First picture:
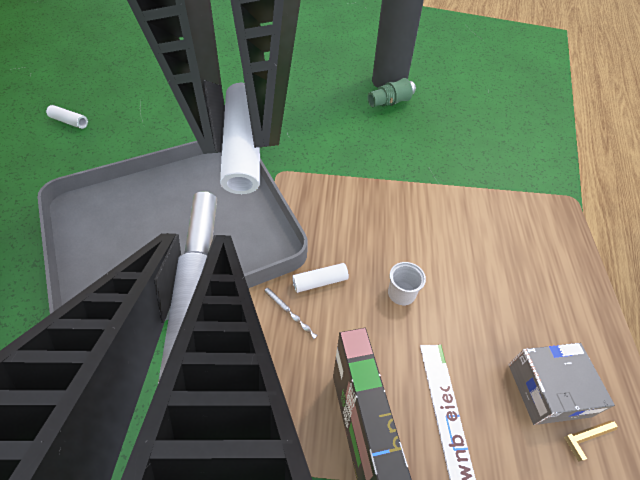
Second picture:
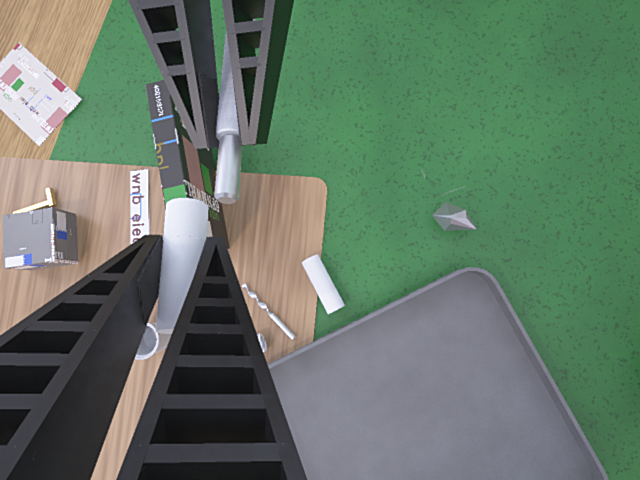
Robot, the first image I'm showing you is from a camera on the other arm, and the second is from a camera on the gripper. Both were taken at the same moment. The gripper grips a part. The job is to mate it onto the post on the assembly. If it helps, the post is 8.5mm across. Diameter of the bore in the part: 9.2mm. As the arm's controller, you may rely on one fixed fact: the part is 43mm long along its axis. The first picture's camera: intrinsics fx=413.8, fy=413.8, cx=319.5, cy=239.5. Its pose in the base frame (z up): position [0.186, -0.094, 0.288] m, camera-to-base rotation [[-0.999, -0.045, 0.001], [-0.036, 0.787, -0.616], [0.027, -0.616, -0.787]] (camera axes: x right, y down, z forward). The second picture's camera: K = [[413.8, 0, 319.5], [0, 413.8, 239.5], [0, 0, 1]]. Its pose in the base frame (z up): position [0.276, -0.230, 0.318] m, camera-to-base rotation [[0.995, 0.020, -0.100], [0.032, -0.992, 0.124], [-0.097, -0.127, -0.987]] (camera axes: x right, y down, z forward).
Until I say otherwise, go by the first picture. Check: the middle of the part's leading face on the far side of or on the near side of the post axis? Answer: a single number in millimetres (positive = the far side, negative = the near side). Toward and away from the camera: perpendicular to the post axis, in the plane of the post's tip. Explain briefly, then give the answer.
The first picture: leading end at (239, 184), post at (205, 195)
The second picture: leading end at (187, 206), post at (226, 200)
Let g be the gap along the axis, d the offset away from the first picture's camera, and s the offset to the right in the first picture
s ≈ 11.5 mm
In the first picture it looks 6.1 mm out along the axis: 0.85 g - 0.52 d + 0.02 s = 6.1
In the second picture it looks 3.3 mm out along the axis: 0.92 g + 0.33 d + 0.22 s = 3.3
Solving: g = 3.1 mm, d = -6.3 mm
=> -6.3

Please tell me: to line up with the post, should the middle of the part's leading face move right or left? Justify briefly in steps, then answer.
Leading end at (239, 184), post at (205, 195)
Gap along the axis ≈ 3.1 mm
Pushed straight on, it lands at (239, 191)
Its miss has a component of 32.7 px right
Scale that way ≈ 2.85 px/mm
Offset = 32.7 / 2.85 = 11.5 mm
=> left

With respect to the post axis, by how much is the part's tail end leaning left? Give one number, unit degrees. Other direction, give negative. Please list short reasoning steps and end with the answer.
Leading end at (239, 184)
30 mm back along its center line: (242, 120)
If it were straight, that would be at (246, 121)
The difference has a component of 3.9 px left
At about 2.6 px/mm, that's 3.9 / 2.6 = 1.5 mm
Its tail end leans asin(1.5 / 30) = 3° that way, so its leading end points right
=> 3

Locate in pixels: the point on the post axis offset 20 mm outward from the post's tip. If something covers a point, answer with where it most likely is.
(211, 152)

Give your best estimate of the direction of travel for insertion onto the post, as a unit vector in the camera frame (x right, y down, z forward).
[0.00, 0.89, -0.45]

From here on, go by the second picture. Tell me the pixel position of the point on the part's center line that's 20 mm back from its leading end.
(183, 261)

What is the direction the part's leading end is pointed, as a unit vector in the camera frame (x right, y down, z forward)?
[-0.04, -0.94, 0.33]

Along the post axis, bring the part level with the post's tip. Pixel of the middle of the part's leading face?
(188, 198)
